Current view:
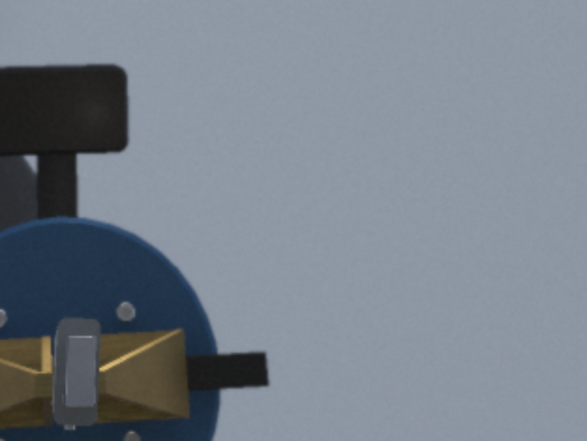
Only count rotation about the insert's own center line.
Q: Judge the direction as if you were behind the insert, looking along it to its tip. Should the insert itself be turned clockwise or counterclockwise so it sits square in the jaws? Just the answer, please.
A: clockwise

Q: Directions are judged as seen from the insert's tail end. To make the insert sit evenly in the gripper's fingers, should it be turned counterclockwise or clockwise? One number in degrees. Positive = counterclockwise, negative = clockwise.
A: -5

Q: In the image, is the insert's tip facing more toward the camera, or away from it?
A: toward

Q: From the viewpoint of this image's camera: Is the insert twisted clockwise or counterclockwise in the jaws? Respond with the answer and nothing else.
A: clockwise

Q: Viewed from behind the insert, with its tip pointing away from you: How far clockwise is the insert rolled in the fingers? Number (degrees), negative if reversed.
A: -5
